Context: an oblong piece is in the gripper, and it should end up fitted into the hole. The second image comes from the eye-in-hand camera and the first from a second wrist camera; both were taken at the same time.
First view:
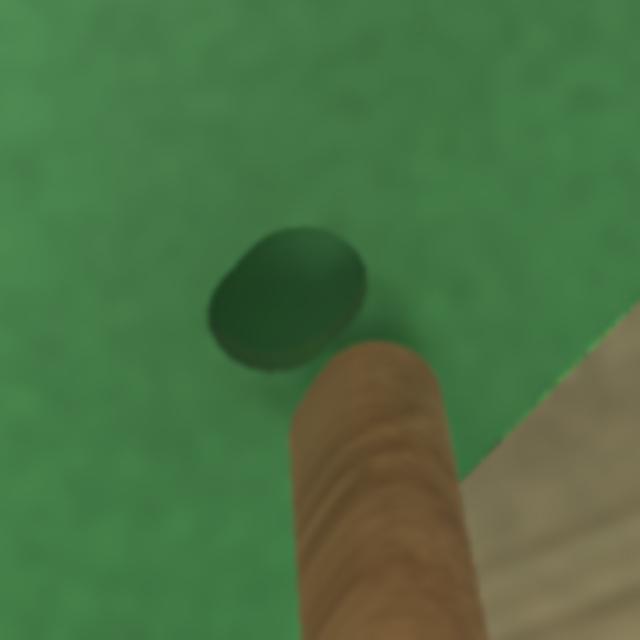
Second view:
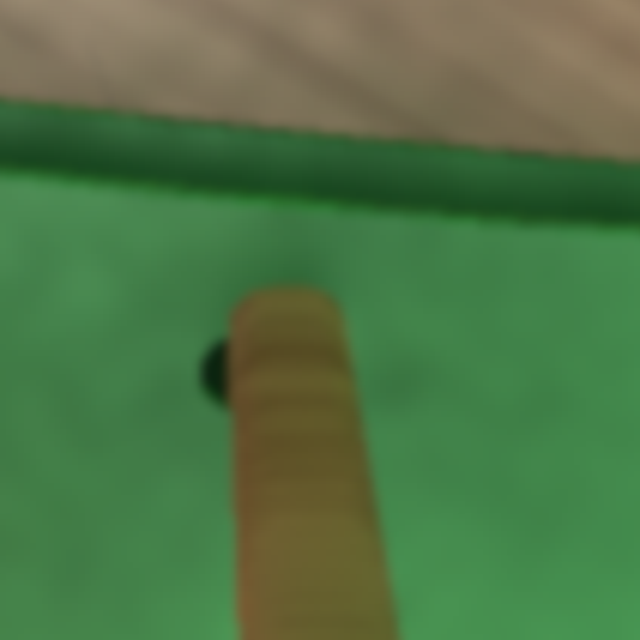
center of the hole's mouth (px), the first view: (287, 300)
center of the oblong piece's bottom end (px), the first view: (364, 415)
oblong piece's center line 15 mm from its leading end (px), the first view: (383, 567)
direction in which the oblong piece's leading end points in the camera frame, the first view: [0.00, -0.23, 0.97]
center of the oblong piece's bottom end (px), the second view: (287, 324)
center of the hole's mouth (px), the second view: (255, 374)
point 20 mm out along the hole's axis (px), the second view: (283, 492)
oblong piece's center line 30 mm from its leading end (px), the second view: (308, 534)
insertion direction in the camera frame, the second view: [-0.07, -0.18, 0.98]
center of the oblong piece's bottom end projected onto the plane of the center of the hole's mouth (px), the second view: (282, 307)
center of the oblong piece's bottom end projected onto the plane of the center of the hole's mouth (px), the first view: (360, 378)
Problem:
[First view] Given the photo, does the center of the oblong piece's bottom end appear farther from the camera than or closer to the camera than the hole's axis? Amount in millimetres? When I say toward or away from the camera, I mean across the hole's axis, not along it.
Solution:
farther, 5.4 mm
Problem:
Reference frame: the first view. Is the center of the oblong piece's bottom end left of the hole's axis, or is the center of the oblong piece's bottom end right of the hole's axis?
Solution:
right
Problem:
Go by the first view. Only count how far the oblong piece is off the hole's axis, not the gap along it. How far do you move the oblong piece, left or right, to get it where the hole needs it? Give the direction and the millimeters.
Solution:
3.6 mm left
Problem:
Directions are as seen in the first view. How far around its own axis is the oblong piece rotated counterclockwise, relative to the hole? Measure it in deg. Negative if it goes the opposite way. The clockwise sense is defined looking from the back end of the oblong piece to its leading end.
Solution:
+7.6
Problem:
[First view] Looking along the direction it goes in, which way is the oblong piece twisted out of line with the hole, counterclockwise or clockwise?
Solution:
It's twisted 7.6° counterclockwise out of line.
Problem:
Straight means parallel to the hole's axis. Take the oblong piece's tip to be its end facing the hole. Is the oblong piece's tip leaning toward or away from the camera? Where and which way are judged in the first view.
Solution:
It's leaning away from the camera.
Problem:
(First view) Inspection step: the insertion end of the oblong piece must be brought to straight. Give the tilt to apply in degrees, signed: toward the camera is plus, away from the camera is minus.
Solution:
5.2°
